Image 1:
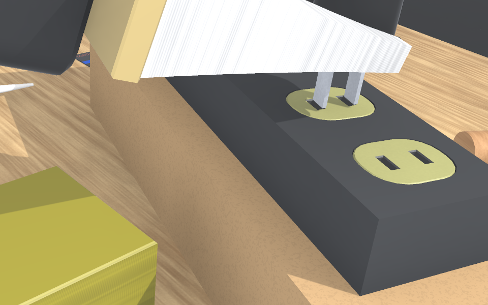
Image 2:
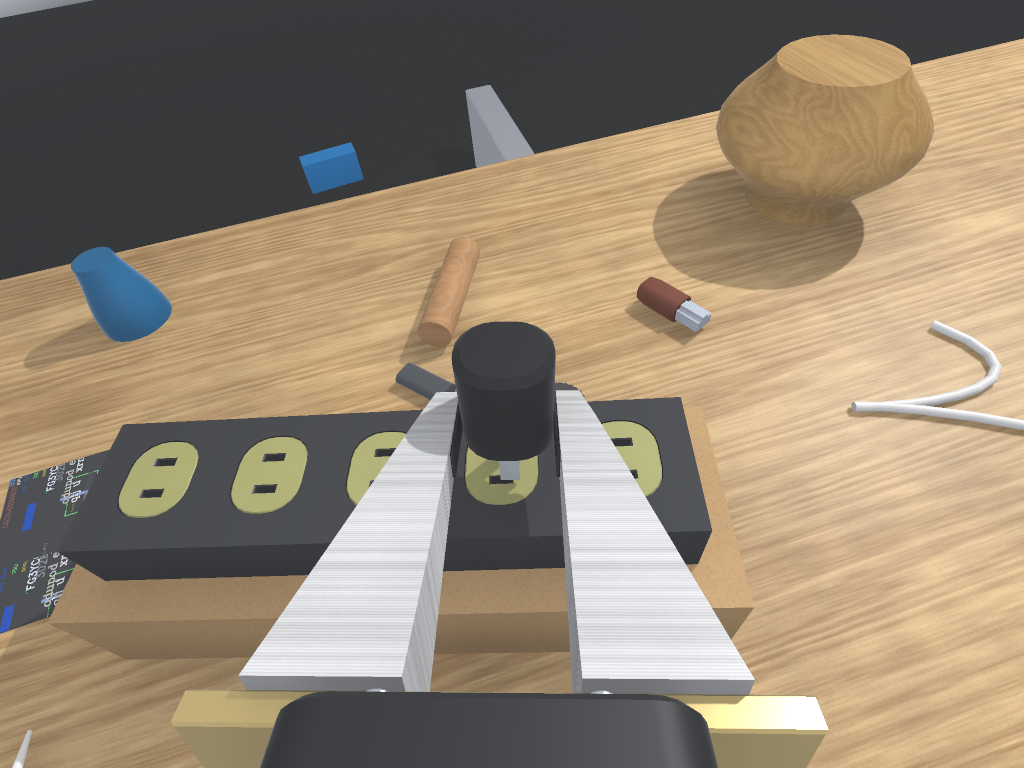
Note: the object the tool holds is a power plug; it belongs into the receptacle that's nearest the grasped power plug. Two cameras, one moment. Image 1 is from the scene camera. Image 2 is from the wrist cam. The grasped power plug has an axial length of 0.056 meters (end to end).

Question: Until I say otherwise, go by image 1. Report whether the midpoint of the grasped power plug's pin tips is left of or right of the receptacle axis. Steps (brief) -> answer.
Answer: Bottom at [334, 102], receptacle at [330, 102]
Gap along the axis ≈ 1.5 mm
Pushed straight in, it lands at [334, 106]
Its miss has a component of 4.3 px right
Scale that way ≈ 2.93 px/mm
Offset = 4.3 / 2.93 = 1.5 mm
=> right
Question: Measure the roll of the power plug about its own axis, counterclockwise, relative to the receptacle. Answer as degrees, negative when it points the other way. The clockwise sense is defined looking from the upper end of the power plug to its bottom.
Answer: -1
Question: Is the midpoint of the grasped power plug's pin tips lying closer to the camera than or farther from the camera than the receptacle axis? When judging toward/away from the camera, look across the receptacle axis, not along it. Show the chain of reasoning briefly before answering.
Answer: Image 1: bottom at [334, 102], receptacle at [330, 102]
Image 2: bottom at [510, 462], receptacle at [501, 463]
Let g be the gap along the axis, d the offset away from image 1's camera, and s the offset to the right in image 1
s ≈ 1.5 mm
In image 1 it looks 0.1 mm out along the axis: 0.92 g + 0.4 d = 0.1
In image 2 it looks 3.1 mm across the axis (right is positive): -0.69 d + 0.72 s = 3.1
Solving: g = 1.4 mm, d = -2.9 mm
=> closer
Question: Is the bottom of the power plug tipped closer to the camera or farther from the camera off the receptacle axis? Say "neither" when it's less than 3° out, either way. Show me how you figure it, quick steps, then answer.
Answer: Bottom at [334, 102]
30 mm back along its center line: [353, 19]
If it were straight, that would be at [351, 17]
The difference has a component of 1.0 px closer to the camera
At about 0.91 px/mm, that's 1.0 / 0.91 = 1.1 mm
Its upper end leans asin(1.1 / 30) = 2° that way, so its bottom points farther from the camera
=> neither
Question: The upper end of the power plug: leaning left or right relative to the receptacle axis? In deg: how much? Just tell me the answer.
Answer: 2° right
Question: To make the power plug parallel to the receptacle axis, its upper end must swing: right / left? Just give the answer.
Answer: left
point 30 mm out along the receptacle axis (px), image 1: [346, 18]
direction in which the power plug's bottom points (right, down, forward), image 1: [-0.13, 0.85, 0.51]
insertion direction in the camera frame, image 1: [-0.11, 0.87, 0.48]
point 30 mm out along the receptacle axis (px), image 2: [492, 410]
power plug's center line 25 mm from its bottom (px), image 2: [507, 418]
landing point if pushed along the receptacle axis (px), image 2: [511, 464]
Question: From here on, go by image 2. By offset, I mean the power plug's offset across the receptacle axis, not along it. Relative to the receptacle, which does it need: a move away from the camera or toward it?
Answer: away
